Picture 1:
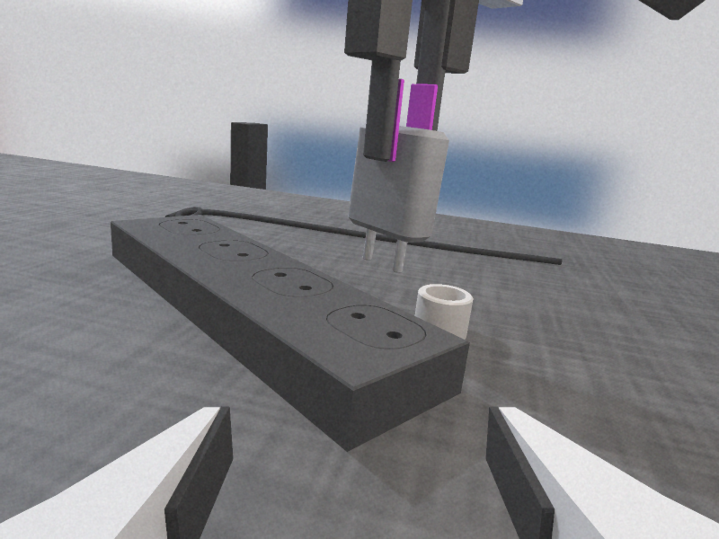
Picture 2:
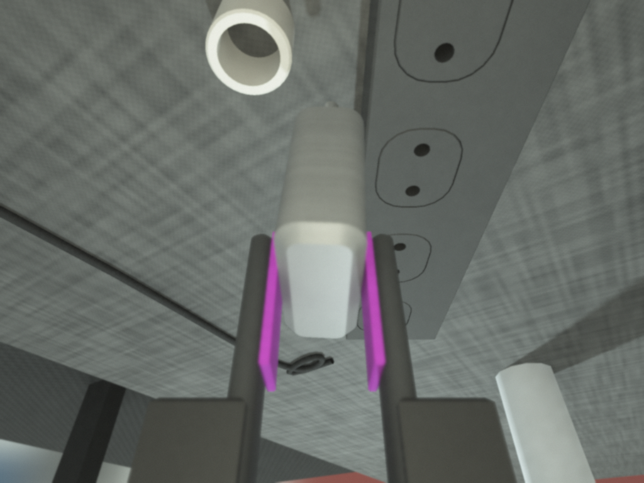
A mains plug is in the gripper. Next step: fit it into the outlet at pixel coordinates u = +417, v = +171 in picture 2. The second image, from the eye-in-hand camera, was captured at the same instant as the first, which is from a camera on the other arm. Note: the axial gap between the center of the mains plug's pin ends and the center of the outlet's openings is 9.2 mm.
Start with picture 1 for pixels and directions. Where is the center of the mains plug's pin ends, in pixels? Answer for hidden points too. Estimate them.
(381, 265)

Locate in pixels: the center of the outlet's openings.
(292, 281)

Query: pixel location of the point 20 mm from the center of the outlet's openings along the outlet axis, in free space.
(294, 236)

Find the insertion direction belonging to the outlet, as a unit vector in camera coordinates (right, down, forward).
[-0.09, 0.95, 0.31]

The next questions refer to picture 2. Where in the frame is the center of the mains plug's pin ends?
(330, 135)

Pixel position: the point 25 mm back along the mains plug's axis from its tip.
(327, 189)

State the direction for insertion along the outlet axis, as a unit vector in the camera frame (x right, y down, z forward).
[0.00, -0.76, 0.65]

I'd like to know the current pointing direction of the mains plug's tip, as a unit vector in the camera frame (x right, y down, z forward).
[0.05, -0.75, 0.66]

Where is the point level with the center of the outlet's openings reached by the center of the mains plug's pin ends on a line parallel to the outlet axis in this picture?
(330, 118)

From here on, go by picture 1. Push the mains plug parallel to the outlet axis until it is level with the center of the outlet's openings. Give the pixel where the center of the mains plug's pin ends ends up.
(379, 284)

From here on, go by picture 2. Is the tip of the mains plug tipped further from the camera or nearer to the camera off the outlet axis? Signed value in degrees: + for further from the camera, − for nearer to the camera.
1

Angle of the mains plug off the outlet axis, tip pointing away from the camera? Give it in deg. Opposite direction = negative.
1

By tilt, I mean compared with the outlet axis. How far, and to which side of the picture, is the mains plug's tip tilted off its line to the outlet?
3° to the right

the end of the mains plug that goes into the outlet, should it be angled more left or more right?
left

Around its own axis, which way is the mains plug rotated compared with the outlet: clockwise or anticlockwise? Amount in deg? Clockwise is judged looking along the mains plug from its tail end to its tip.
0 degrees

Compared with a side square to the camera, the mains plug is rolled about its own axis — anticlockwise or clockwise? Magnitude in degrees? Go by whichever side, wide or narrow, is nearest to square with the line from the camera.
2 degrees anticlockwise

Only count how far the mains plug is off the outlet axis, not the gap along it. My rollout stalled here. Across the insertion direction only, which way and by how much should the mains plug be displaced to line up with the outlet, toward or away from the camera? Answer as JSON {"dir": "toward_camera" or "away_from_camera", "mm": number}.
{"dir": "away_from_camera", "mm": 28}

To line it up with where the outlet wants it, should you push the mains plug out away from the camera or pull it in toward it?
Push out

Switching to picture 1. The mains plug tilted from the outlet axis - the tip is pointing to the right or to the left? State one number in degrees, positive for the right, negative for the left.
-3

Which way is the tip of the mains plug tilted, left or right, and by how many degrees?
Left, 3 degrees
